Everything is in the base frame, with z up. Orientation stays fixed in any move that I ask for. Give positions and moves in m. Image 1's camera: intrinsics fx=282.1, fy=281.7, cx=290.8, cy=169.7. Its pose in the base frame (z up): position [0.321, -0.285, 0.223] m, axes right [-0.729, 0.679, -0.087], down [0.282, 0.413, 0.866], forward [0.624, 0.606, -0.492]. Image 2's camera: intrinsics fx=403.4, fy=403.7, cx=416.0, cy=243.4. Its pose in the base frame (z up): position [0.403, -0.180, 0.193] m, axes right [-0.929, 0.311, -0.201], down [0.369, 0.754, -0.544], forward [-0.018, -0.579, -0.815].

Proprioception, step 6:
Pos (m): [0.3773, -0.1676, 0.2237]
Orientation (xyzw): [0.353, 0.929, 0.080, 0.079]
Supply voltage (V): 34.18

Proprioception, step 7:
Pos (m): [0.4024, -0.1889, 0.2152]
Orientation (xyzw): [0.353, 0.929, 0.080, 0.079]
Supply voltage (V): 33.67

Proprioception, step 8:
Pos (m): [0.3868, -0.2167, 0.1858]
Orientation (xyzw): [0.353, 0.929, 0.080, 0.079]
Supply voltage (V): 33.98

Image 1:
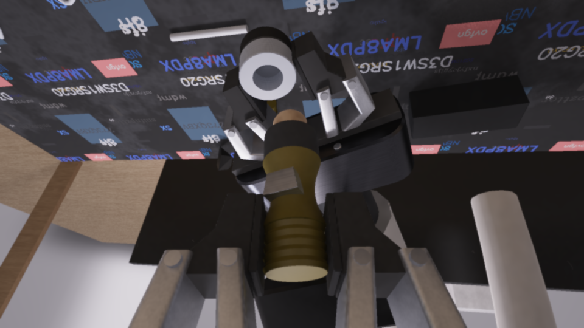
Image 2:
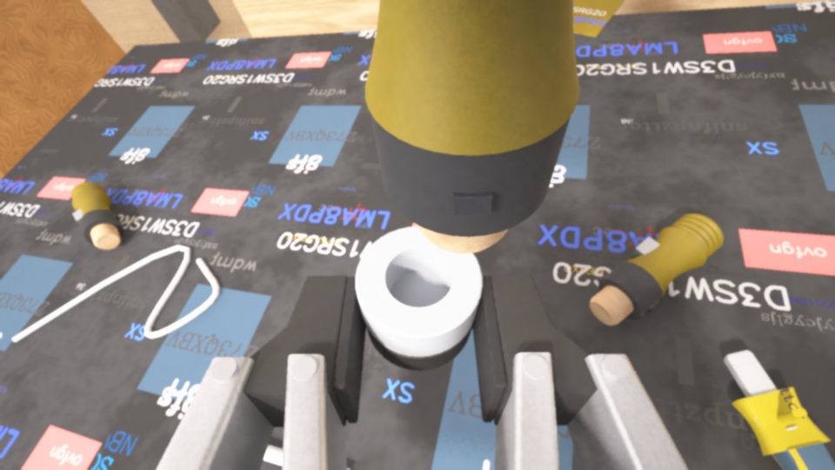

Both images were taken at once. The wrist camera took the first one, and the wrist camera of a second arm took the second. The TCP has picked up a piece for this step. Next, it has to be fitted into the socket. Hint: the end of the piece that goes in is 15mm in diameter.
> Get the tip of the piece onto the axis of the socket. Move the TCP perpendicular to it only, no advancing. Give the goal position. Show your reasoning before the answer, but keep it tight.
Now at [0.3868, -0.2167, 0.1858]
Move by [0.0048, -0.0074, 0.0013]
x: 0.3868 + 0.0048 = 0.3916
y: -0.2167 - 0.0074 = -0.2241
z: 0.1858 + 0.0013 = 0.1871
=> [0.3916, -0.2241, 0.1871]
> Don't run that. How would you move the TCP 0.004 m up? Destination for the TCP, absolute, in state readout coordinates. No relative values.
[0.3868, -0.2167, 0.1898]
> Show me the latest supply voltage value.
33.98 V
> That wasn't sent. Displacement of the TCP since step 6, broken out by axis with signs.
[0.0095, -0.0491, -0.0379]
